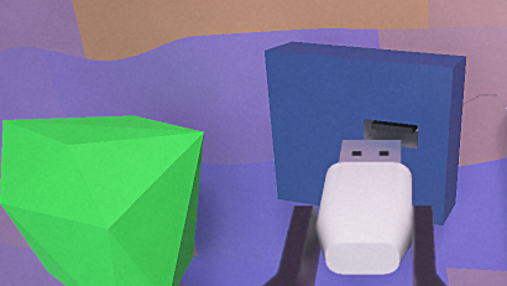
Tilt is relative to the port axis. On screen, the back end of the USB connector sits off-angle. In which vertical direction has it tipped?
Down
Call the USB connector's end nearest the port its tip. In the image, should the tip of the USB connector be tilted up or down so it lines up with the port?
down
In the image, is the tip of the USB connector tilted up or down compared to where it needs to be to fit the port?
up
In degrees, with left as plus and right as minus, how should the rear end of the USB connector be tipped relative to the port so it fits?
+17°
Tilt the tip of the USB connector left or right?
Right
